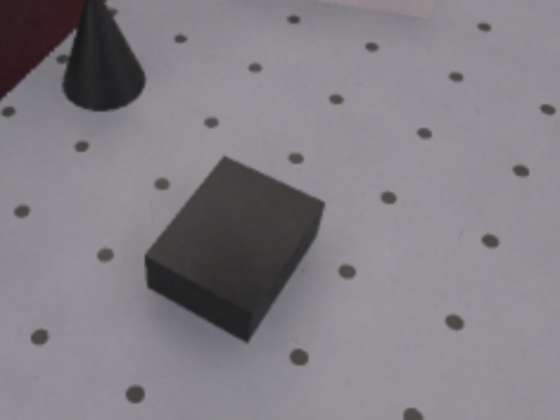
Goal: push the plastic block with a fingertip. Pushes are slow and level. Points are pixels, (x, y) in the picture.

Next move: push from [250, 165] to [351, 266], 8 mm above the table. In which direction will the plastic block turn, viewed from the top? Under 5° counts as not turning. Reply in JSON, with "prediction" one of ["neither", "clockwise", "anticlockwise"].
{"prediction": "clockwise"}
